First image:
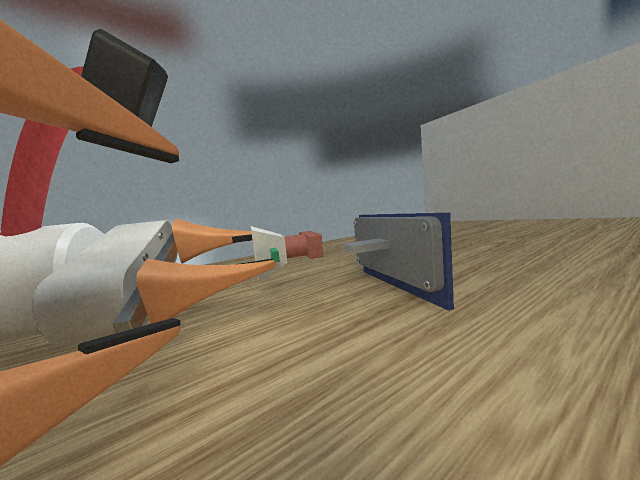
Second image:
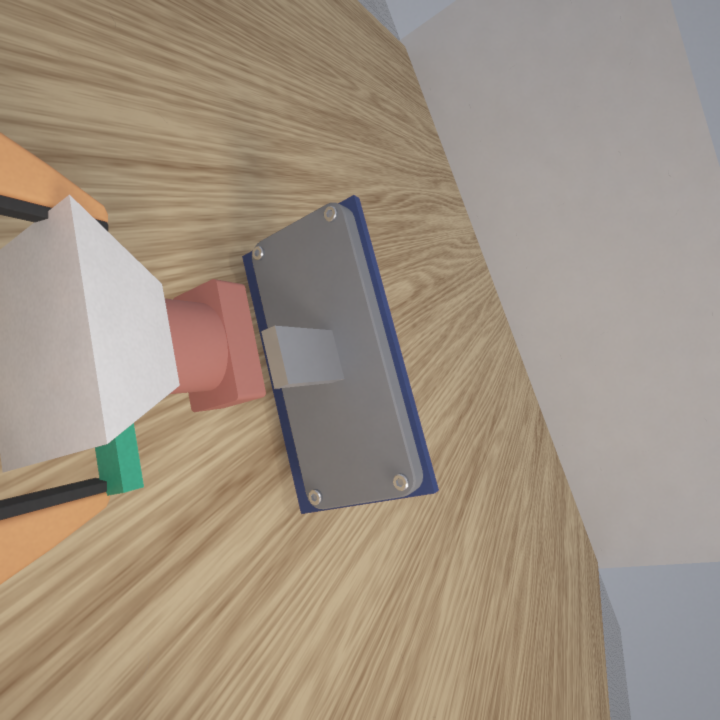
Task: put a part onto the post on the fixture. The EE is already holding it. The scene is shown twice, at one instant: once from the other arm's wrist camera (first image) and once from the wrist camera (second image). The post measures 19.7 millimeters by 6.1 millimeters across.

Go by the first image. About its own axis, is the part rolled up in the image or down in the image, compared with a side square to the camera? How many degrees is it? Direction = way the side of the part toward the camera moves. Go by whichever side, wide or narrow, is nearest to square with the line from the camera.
10° down
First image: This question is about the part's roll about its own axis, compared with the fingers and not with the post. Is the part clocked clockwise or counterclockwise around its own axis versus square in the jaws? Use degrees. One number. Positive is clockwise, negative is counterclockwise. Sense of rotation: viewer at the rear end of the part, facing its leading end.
-14
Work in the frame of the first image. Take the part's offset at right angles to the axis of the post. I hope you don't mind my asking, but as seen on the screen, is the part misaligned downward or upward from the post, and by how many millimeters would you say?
Upward, 8.1 mm
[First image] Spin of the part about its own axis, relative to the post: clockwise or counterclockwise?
clockwise
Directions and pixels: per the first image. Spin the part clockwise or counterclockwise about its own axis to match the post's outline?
counterclockwise
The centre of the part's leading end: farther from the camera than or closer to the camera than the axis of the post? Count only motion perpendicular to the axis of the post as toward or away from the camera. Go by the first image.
closer
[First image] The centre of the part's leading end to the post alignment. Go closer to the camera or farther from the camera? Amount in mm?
0.6 mm farther
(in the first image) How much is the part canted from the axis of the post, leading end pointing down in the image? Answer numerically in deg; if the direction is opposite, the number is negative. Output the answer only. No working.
0
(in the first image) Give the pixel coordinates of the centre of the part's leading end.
(316, 242)
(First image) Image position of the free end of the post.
(347, 248)
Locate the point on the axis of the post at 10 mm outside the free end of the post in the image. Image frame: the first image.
(336, 250)
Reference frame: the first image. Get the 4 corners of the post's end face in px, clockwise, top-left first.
(342, 243), (352, 246), (353, 253), (343, 250)
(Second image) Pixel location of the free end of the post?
(274, 357)
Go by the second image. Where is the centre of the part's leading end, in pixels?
(233, 347)
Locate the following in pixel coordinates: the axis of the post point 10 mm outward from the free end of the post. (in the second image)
(252, 357)
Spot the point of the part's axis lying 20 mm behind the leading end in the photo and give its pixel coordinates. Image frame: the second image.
(168, 346)
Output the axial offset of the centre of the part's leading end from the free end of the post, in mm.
25.5
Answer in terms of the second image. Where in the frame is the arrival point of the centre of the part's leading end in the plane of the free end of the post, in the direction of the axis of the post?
(292, 348)
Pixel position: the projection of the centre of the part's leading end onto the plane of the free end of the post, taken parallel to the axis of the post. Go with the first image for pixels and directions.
(346, 238)
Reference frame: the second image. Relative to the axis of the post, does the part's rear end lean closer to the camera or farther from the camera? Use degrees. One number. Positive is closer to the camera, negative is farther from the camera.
0
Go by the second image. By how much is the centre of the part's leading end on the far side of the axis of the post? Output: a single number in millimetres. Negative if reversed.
-7.5
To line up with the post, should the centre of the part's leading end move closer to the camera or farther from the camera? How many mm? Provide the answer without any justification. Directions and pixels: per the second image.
7.5 mm farther
